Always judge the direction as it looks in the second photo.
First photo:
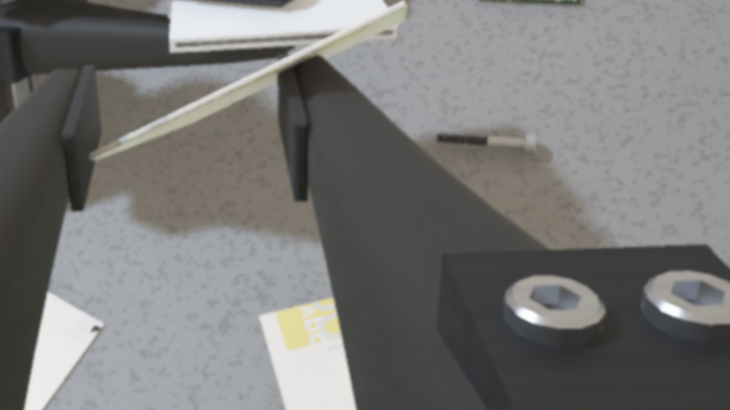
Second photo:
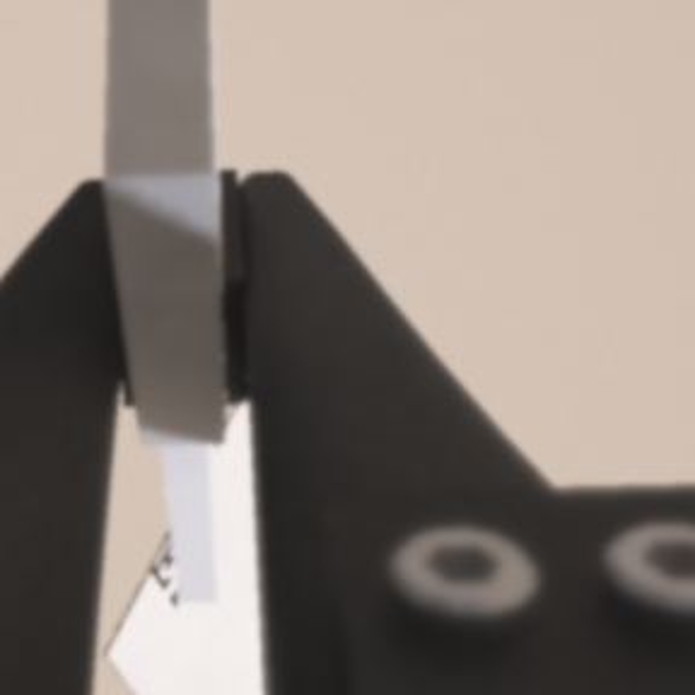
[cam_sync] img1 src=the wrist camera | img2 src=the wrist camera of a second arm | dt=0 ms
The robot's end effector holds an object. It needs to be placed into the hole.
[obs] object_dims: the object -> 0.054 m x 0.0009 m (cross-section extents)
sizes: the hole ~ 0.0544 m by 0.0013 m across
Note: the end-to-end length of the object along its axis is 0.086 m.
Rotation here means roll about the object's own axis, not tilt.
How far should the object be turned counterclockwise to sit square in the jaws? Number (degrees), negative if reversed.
23.0

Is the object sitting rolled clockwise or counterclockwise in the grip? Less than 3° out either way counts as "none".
Clockwise
